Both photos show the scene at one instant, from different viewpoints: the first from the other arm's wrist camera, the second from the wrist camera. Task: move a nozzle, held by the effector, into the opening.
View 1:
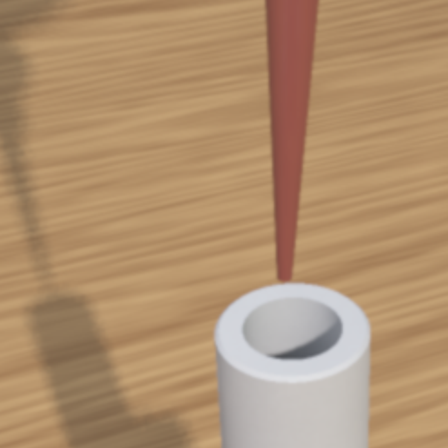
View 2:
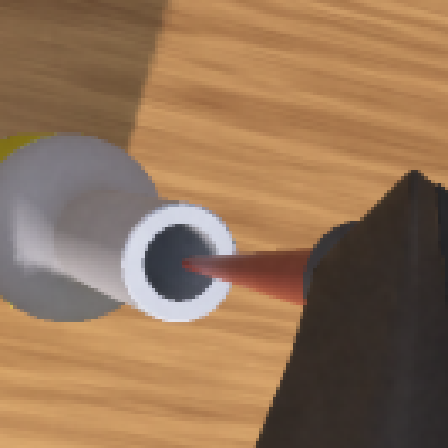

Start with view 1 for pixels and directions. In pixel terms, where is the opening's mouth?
(292, 327)
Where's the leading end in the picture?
(284, 277)
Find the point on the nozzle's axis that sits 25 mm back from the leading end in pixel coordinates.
(291, 28)
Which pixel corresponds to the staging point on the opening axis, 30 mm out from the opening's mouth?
(287, 47)
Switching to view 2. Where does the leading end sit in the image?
(188, 263)
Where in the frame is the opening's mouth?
(181, 262)
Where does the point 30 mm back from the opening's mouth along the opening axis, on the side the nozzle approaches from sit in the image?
(244, 282)
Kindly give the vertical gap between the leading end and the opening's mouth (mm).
6 mm
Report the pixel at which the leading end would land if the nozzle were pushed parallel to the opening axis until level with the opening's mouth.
(176, 259)
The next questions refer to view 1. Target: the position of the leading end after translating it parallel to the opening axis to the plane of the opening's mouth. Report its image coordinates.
(285, 328)
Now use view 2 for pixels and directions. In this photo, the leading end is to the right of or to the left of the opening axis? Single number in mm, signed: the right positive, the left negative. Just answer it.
-1
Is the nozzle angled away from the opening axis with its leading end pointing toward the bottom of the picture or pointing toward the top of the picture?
down
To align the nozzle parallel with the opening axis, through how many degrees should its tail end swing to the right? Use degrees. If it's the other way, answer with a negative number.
-4
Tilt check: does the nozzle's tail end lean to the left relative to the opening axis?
no
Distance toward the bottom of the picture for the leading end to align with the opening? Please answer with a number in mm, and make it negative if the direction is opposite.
0
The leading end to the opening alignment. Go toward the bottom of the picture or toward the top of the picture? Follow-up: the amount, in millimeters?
0 mm
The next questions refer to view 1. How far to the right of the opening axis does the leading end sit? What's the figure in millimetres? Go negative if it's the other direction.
-1
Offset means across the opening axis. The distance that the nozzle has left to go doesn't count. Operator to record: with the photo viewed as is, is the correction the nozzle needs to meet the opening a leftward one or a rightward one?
Rightward
